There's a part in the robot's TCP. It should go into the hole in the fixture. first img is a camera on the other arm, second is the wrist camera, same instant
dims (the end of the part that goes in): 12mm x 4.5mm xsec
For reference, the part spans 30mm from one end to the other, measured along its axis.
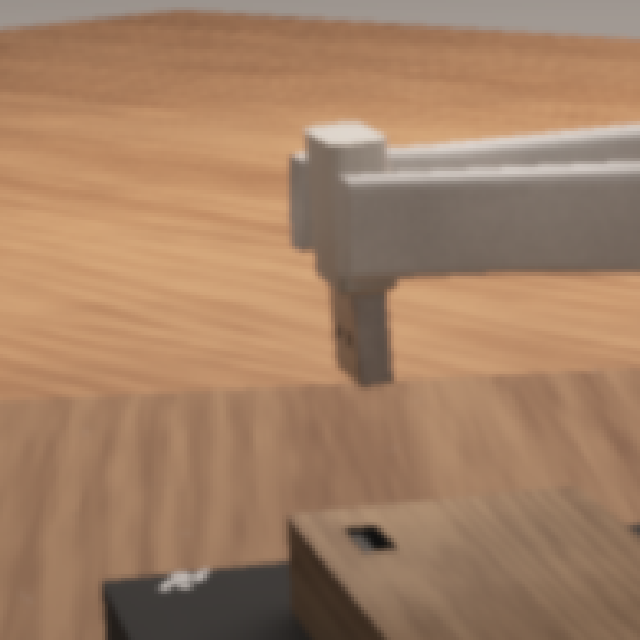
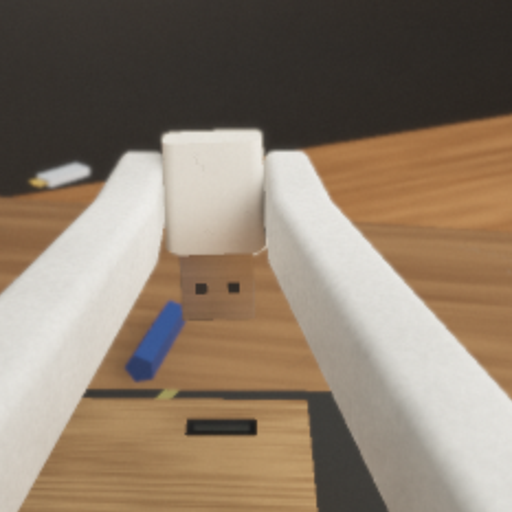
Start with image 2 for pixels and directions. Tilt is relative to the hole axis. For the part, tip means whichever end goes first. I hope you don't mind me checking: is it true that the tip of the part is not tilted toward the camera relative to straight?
No
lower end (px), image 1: (364, 375)
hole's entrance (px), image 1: (370, 538)
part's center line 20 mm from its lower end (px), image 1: (351, 218)
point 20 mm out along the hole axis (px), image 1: (364, 387)
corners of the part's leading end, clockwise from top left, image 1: (335, 367), (369, 362), (394, 383), (360, 388)
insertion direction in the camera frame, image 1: [0.04, 0.93, 0.37]
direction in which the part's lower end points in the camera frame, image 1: [0.08, 0.91, 0.40]
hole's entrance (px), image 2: (221, 427)
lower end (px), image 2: (219, 314)
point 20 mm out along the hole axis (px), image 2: (219, 323)
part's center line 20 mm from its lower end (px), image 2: (214, 199)
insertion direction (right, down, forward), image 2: [0.02, 0.97, 0.26]
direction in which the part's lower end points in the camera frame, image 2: [0.03, 0.98, 0.21]
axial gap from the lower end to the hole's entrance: 21.6 mm
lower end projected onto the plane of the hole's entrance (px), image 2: (221, 427)
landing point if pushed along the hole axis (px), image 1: (370, 538)
